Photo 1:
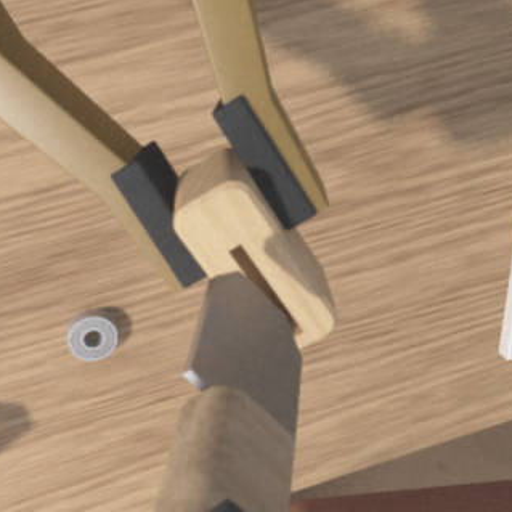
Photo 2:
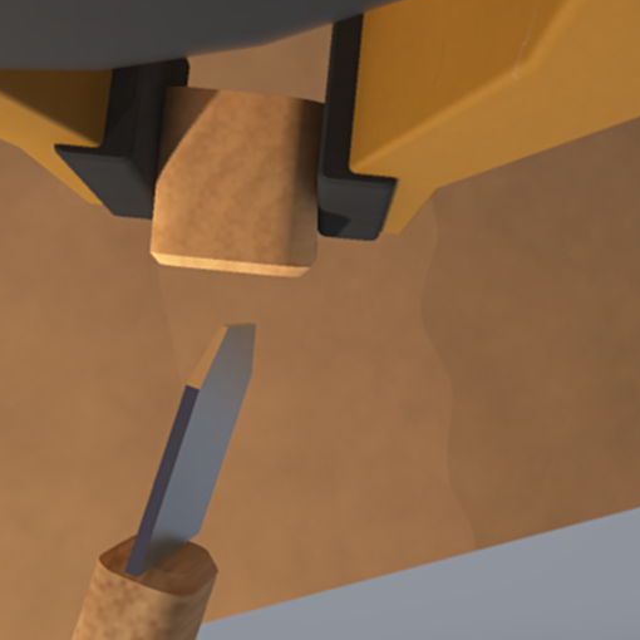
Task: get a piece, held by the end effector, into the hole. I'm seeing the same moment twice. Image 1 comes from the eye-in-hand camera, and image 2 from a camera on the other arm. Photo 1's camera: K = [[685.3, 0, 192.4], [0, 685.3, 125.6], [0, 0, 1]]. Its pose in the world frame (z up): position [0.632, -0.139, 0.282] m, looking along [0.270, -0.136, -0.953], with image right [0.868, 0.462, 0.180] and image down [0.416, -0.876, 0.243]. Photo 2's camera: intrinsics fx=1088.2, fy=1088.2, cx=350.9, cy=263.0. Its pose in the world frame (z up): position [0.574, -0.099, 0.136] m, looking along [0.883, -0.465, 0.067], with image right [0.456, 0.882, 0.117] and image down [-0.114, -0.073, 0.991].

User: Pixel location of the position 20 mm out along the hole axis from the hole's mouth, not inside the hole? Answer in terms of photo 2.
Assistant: (227, 399)
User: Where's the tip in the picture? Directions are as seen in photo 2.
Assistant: (239, 324)
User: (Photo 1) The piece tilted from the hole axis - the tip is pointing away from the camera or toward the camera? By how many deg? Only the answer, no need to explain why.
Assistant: Toward, 4.9 degrees
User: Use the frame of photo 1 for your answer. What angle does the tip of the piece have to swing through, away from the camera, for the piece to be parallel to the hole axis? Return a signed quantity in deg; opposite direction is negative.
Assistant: 4.9
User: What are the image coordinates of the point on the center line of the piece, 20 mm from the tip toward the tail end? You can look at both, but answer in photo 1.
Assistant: (249, 362)
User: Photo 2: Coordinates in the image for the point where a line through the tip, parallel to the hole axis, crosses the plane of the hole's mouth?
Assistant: (245, 264)
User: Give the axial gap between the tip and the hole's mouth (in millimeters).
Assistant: 8.5 mm
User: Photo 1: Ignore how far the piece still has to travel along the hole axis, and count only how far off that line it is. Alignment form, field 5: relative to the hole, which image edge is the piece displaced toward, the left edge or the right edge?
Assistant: Left edge
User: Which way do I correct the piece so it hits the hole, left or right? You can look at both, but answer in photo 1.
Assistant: right
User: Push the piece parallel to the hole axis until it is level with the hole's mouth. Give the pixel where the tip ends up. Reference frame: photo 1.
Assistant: (258, 272)
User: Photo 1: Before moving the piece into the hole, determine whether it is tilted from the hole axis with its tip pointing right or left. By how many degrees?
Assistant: Right, 11.7 degrees
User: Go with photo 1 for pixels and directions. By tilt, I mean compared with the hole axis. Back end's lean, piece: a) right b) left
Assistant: b
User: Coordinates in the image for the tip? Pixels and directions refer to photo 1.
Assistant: (261, 294)
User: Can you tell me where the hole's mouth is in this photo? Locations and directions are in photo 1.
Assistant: (266, 292)
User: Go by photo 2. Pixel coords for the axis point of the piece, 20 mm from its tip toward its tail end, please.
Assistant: (194, 460)
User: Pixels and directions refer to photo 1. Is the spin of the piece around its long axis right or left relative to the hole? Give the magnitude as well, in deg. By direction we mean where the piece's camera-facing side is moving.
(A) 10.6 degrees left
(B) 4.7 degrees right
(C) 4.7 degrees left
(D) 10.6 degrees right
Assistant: A
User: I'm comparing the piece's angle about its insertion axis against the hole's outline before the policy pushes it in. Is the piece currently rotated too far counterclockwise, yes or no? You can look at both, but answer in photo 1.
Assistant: Yes.
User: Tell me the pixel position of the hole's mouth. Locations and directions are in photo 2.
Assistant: (240, 262)
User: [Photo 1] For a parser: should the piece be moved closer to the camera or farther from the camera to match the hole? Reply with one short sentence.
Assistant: It should be moved farther from the camera.
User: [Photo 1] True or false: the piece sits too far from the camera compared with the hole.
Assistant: False
